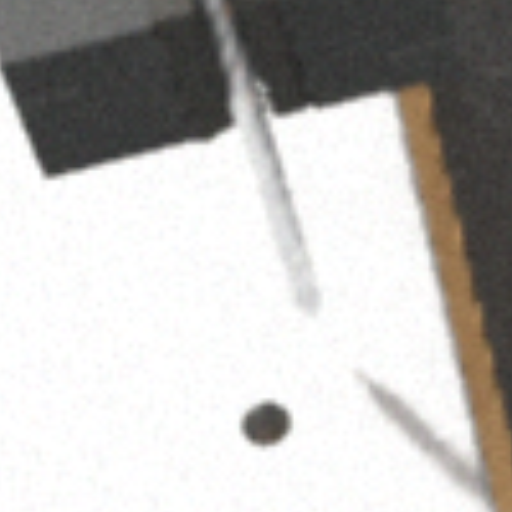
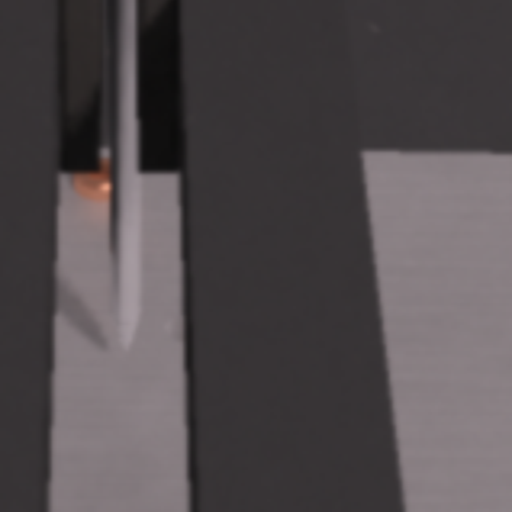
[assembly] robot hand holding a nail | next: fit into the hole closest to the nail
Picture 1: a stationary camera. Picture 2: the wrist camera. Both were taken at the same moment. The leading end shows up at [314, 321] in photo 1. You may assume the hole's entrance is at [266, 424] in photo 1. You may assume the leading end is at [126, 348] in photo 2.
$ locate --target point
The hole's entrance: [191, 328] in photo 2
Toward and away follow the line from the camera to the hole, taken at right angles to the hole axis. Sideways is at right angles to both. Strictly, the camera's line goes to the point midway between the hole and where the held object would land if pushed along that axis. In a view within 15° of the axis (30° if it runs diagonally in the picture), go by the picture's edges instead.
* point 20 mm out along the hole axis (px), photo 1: [211, 275]
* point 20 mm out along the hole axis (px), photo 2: [194, 90]
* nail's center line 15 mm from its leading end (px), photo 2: [124, 164]
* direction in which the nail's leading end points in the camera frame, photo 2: [0.01, 0.89, 0.46]
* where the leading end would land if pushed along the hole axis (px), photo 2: [126, 373]
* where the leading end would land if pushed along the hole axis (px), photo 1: [320, 336]
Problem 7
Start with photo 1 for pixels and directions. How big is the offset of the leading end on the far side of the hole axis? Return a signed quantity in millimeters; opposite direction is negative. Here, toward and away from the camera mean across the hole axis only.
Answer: 4.7
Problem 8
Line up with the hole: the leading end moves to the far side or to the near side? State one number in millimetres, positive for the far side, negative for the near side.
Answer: -4.7
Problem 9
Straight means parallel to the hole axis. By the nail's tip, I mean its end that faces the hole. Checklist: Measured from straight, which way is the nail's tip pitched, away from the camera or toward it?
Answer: The tip is pitched 2° away from the camera.
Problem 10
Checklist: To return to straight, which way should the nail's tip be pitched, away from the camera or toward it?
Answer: The tip should be pitched 2° toward the camera.
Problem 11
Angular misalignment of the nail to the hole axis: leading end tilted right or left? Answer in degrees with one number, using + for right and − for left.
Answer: -1
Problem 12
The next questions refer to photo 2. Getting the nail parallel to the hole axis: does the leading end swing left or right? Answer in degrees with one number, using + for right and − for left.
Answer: -1
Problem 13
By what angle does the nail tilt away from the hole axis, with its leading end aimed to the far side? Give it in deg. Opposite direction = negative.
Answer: -2
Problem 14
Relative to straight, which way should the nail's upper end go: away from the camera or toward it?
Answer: Its upper end should go toward the camera.
